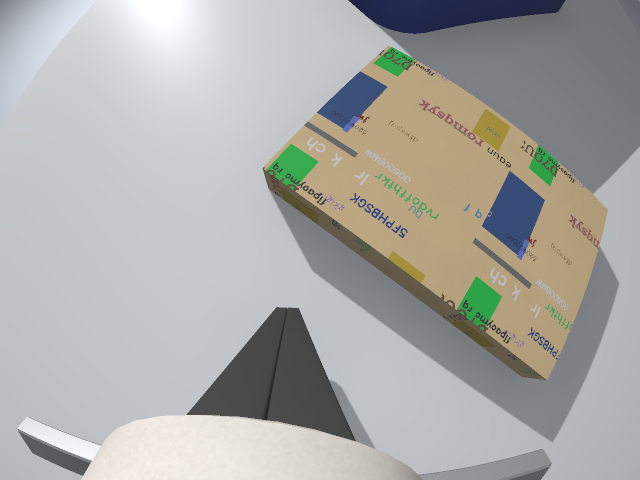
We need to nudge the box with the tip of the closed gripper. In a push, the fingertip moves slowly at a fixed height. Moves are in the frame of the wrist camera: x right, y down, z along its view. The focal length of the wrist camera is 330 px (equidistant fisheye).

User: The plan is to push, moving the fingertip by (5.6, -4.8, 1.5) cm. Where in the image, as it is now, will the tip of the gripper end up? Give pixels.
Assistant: (418, 204)

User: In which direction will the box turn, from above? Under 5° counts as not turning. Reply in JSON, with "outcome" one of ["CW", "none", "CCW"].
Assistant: {"outcome": "CW"}
